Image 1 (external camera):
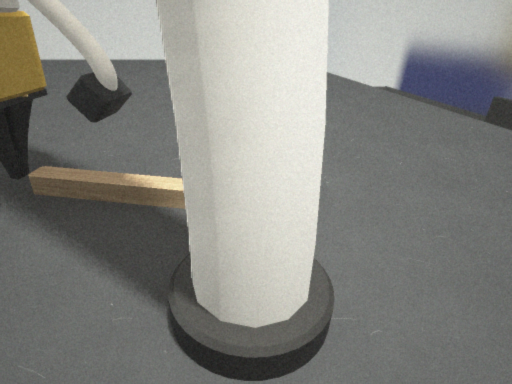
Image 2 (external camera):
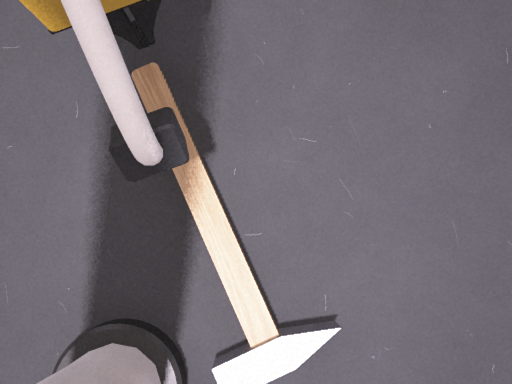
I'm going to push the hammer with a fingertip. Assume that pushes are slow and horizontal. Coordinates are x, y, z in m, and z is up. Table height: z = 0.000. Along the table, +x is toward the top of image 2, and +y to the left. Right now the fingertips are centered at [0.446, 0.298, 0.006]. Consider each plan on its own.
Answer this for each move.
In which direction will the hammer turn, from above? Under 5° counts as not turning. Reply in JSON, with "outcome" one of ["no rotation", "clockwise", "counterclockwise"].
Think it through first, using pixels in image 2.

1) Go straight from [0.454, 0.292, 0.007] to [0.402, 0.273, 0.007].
Center of mass: [258, 335]
Path: [153, 31] to [177, 98]
Looking along the push, its line passes 0.001 m left of the center of mass.
That leaves almost no lever to turn it.
Answer: {"outcome": "no rotation"}

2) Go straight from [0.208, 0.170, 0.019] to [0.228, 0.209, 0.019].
Center of mass: [258, 335]
Path: [322, 373] to [263, 342]
Looking along the push, its line passes 0.002 m left of the center of mass.
That leaves almost no lever to turn it.
Answer: {"outcome": "no rotation"}

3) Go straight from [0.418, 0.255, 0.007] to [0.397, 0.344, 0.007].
Center of mass: [258, 335]
Path: [202, 76] to [82, 105]
Looking along the push, its line passes 0.192 m right of the center of mass.
Pushing on the right turns it counterclockwise.
Answer: {"outcome": "counterclockwise"}

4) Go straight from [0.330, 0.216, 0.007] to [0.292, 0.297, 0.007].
Center of mass: [258, 335]
Path: [254, 195] to [141, 246]
Looking along the push, its line passes 0.091 m right of the center of mass.
Pushing on the right turns it counterclockwise.
Answer: {"outcome": "counterclockwise"}

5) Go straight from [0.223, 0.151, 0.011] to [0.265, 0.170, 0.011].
Center of mass: [258, 335]
Path: [348, 347] to [319, 285]
Looking along the push, its line passes 0.053 m right of the center of mass.
Pushing on the right turns it counterclockwise.
Answer: {"outcome": "counterclockwise"}
